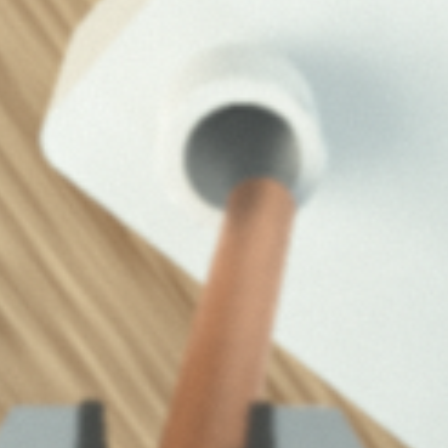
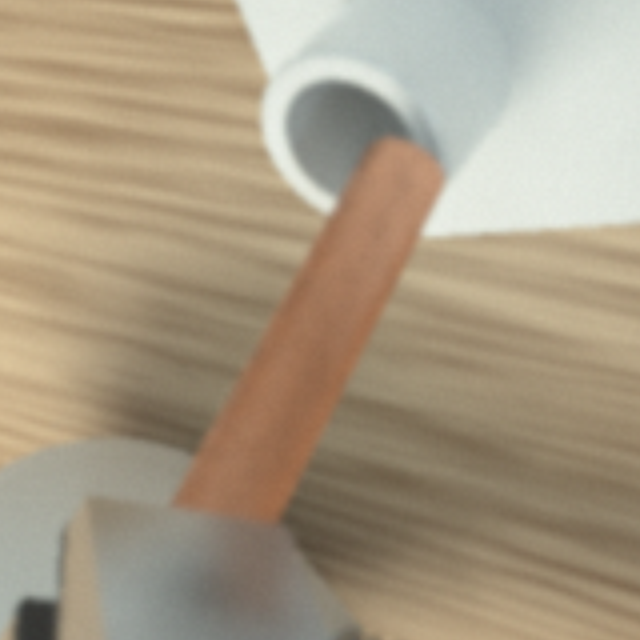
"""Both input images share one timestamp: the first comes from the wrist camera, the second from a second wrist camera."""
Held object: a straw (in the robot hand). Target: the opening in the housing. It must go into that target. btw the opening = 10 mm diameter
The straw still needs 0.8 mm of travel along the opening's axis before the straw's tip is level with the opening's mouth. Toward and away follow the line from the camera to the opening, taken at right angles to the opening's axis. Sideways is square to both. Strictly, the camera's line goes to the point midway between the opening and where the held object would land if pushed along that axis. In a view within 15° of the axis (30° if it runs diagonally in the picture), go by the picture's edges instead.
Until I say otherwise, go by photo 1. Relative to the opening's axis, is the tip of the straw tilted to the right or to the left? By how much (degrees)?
right, 11°
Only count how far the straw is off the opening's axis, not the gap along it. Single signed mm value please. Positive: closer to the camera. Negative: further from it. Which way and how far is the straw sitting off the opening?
-4
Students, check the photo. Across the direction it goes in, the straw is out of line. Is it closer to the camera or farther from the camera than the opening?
Farther
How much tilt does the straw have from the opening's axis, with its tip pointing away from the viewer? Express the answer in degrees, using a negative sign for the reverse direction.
-7
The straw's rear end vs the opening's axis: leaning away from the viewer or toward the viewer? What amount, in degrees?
away, 7°
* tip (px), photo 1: [261, 208]
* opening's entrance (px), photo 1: [242, 159]
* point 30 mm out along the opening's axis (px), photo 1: [263, 318]
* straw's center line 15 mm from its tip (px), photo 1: [237, 309]
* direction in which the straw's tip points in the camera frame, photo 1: [0.16, -0.47, 0.87]
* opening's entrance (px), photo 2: [349, 144]
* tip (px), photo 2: [403, 171]
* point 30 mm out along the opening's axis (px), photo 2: [103, 420]
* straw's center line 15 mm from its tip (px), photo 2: [313, 342]
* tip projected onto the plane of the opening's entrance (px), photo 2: [408, 164]
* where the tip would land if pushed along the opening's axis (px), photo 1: [261, 205]
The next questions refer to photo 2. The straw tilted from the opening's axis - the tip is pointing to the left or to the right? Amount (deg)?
left, 10°
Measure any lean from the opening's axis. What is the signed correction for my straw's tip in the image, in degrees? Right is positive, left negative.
10°
